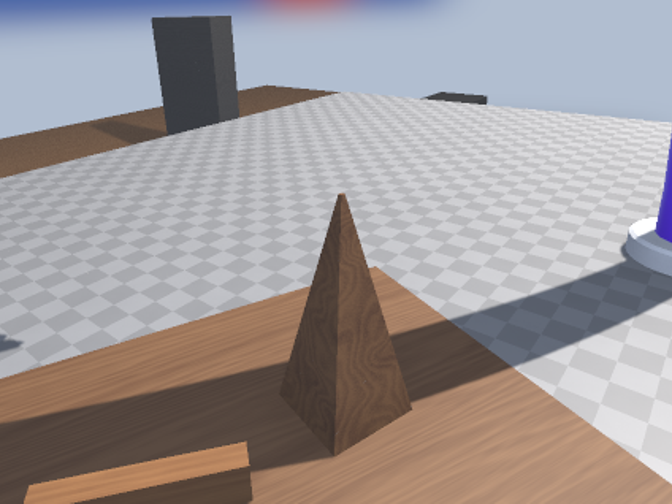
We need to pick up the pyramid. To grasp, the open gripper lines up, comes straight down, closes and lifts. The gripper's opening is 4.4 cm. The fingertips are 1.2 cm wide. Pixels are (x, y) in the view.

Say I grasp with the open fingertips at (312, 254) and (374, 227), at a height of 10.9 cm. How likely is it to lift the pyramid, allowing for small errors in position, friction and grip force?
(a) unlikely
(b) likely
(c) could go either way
b
